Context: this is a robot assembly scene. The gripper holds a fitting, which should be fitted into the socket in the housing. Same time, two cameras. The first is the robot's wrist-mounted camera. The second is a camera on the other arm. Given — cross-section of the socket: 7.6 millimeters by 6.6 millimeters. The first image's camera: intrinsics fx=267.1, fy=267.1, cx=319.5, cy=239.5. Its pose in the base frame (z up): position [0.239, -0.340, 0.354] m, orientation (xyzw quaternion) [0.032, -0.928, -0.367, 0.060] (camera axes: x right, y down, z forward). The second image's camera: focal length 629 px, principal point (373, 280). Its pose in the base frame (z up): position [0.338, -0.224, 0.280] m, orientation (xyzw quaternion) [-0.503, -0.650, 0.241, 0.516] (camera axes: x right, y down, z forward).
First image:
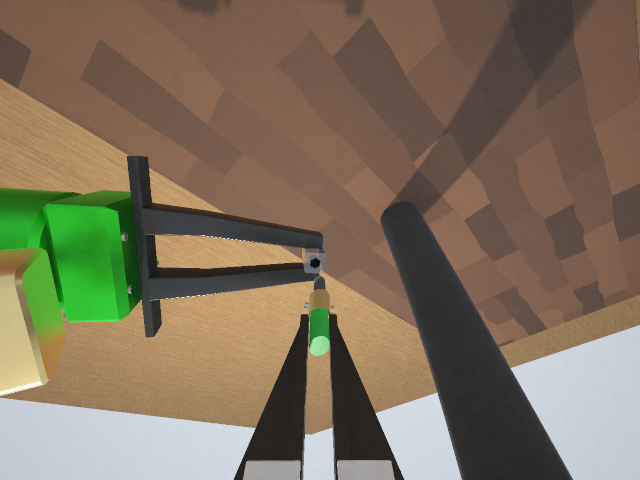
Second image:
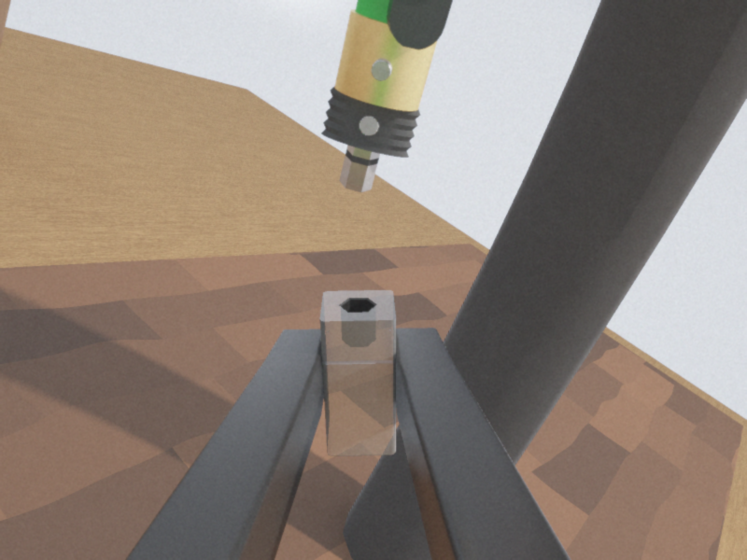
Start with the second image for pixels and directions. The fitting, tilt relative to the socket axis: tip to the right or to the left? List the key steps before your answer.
Tip at (355, 185)
20 mm back along its center line: (379, 85)
If it were straight, that would be at (352, 80)
The difference has a component of 26.9 px to the right
At about 5.44 px/mm, that's 26.9 / 5.44 = 4.9 mm
Its tail end leans asin(4.9 / 20) = 14° that way, so its tip points to the left
So: Left
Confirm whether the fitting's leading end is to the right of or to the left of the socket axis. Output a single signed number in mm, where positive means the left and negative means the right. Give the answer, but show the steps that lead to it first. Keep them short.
Tip at (355, 185), socket at (358, 304)
Gap along the axis ≈ 26.5 mm
Pushed straight in, it lands at (358, 305)
Its miss has a component of 0.0 px to the right
Scale that way ≈ 4.64 px/mm
Offset = 0.0 / 4.64 = 0.0 mm
So: 0.0
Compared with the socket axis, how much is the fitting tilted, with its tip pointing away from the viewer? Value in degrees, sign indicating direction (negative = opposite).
6
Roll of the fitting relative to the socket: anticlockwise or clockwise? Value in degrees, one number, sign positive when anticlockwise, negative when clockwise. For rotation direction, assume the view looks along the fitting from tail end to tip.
-6
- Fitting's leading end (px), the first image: (319, 279)
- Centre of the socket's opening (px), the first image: (315, 263)
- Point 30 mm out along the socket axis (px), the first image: (320, 281)
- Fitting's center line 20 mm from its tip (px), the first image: (319, 302)
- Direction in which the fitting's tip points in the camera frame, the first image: [0.00, -0.52, 0.86]
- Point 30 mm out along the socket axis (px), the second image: (354, 167)
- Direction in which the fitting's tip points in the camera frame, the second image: [-0.24, 0.85, 0.48]
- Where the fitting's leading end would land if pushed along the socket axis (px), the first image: (314, 263)
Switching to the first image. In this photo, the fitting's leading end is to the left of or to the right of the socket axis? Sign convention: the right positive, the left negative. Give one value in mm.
-0.4
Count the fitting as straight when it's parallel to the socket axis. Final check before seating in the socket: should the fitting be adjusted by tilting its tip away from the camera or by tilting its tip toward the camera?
It should be adjusted by tilting its tip 12° away from the camera.
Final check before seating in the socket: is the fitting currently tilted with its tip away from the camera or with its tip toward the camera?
It is tilted with its tip 12° toward the camera.
